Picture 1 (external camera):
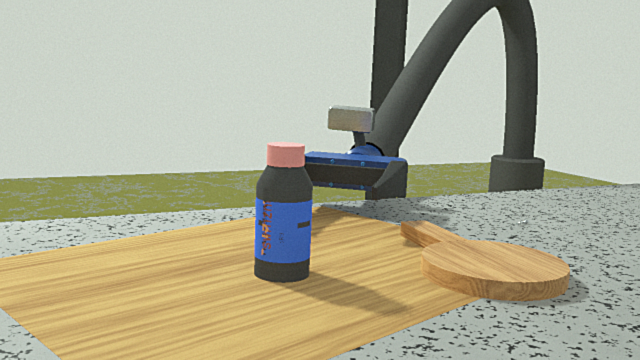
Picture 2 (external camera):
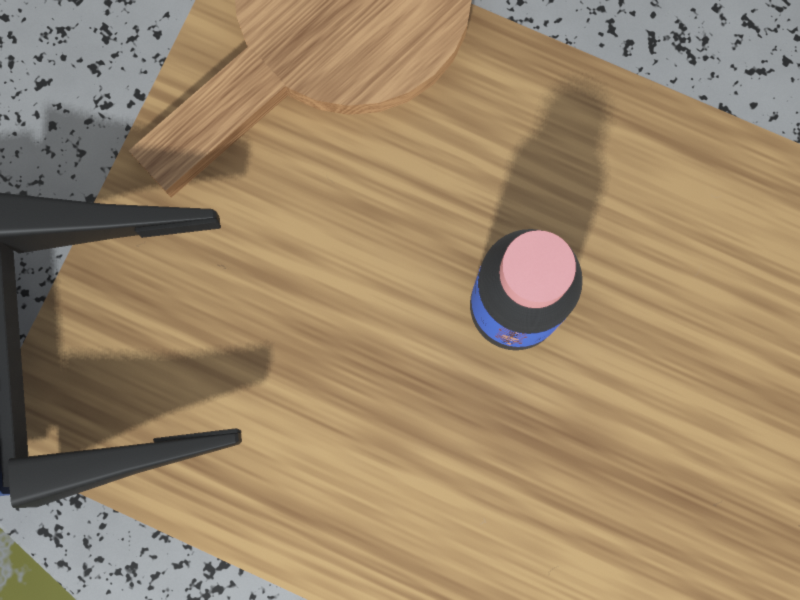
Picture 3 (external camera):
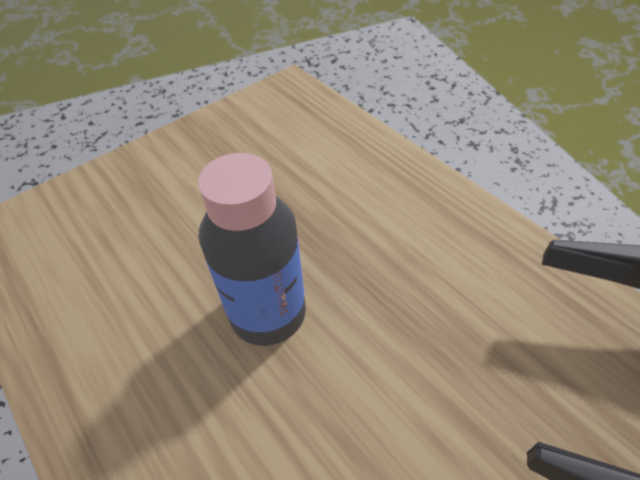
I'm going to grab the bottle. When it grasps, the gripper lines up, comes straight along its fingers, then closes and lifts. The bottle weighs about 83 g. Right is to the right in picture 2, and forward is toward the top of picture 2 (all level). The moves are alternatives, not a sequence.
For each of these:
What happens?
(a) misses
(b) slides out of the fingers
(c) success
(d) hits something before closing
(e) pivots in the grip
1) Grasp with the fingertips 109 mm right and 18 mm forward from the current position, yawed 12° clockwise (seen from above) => b
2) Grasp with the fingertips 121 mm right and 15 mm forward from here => c
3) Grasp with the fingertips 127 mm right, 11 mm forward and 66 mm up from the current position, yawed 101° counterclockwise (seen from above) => a
